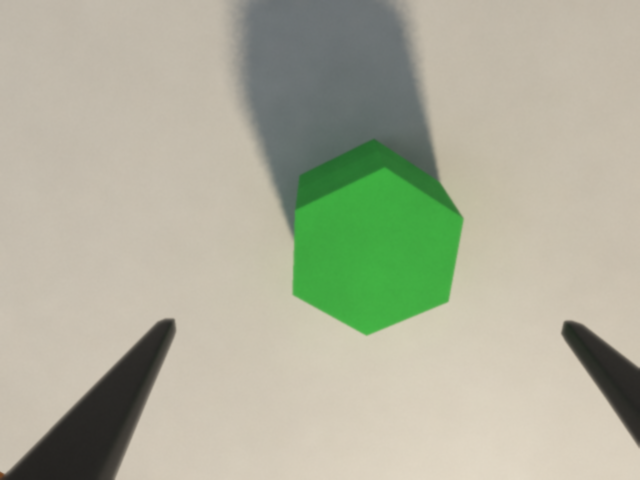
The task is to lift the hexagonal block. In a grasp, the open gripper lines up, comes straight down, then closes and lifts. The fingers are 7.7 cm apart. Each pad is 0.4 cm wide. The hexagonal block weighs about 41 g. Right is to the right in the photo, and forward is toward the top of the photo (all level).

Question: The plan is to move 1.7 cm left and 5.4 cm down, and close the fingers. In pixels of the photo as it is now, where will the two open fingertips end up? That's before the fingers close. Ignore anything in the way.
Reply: [163, 220] and [425, 222]

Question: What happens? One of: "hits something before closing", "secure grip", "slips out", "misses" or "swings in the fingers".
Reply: hits something before closing

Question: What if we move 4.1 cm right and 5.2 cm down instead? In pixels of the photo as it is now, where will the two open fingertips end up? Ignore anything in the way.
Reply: [361, 223] and [627, 225]

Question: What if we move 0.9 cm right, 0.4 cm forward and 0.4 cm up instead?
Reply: [212, 318] and [620, 321]

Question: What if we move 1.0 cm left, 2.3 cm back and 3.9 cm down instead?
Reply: [186, 314] and [455, 316]
